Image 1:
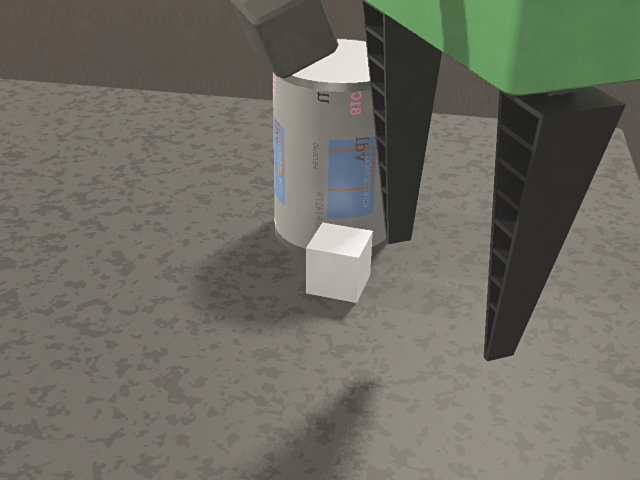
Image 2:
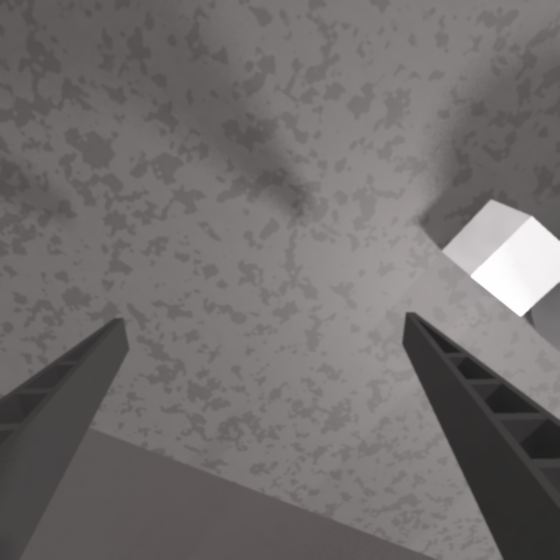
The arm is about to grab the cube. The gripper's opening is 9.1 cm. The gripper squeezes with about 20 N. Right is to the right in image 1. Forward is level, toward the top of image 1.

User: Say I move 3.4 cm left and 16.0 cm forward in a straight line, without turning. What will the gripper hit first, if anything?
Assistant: The can
